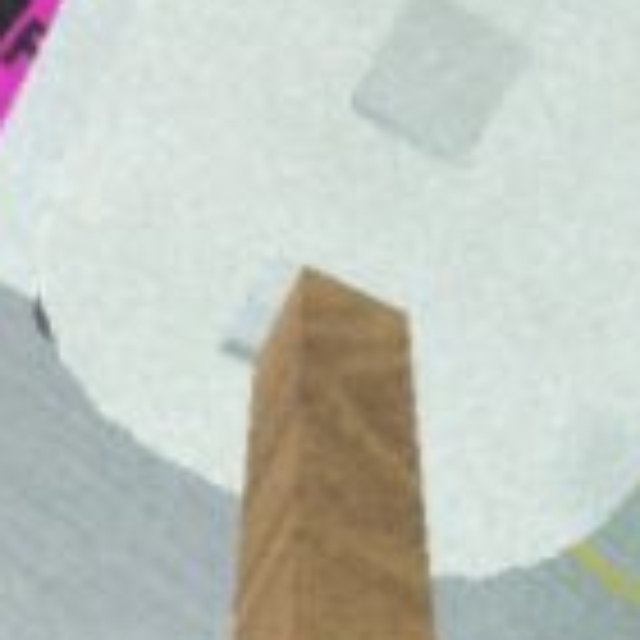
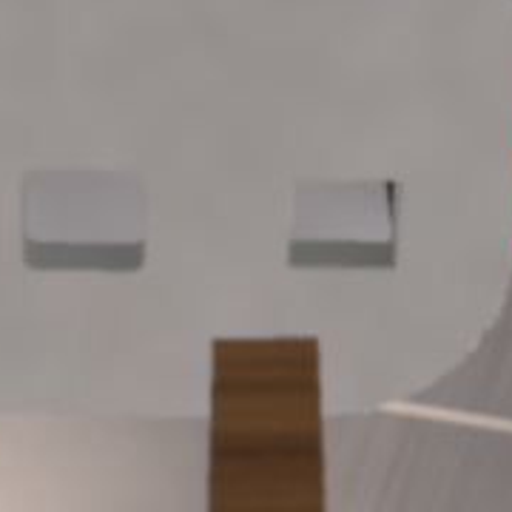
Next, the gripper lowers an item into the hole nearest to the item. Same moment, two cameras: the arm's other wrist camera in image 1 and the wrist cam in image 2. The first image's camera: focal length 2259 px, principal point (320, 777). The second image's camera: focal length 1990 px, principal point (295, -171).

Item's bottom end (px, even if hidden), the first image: (330, 336)
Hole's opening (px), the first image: (297, 329)
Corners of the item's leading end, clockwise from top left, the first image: (306, 269), (400, 313), (353, 401), (261, 359)
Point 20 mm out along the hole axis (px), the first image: (289, 436)
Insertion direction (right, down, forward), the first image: [0.02, -0.53, 0.85]
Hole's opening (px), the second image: (344, 225)
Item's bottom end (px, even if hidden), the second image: (266, 375)
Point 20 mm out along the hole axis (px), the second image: (359, 392)
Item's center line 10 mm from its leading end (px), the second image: (266, 472)
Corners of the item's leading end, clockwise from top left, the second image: (218, 339), (313, 337), (313, 411), (220, 412)
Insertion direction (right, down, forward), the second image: [-0.03, -0.44, 0.90]
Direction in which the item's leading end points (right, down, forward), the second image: [-0.02, -0.43, 0.90]
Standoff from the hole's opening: 17.6 mm
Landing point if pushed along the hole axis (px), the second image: (261, 230)
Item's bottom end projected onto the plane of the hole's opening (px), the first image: (334, 249)
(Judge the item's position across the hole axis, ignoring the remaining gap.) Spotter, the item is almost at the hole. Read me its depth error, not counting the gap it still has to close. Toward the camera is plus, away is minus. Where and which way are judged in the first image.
+6.4 mm
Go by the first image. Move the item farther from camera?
Yes
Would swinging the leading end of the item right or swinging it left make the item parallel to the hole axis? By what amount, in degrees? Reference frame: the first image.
Right, 1°
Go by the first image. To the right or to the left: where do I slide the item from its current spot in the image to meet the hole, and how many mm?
To the left, 2.4 mm
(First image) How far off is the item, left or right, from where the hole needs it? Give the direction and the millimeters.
2.4 mm right
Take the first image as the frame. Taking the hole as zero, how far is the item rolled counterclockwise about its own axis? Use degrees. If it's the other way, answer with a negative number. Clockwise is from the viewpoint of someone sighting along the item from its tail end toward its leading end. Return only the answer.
3
